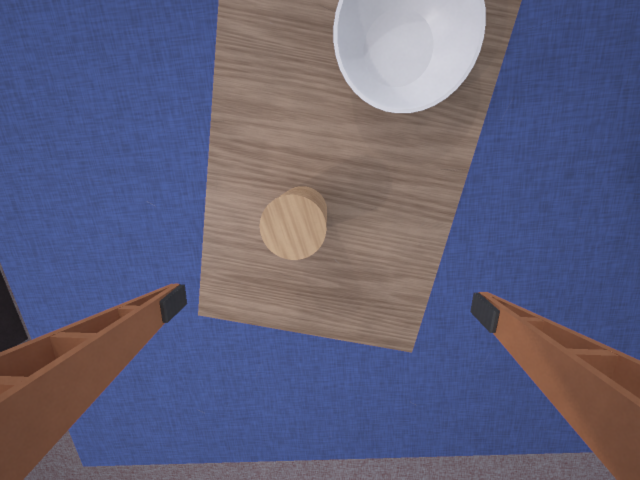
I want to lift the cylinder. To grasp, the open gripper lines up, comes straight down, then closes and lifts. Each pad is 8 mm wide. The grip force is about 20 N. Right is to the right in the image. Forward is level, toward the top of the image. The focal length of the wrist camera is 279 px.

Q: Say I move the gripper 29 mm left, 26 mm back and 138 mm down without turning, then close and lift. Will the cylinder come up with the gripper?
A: No.
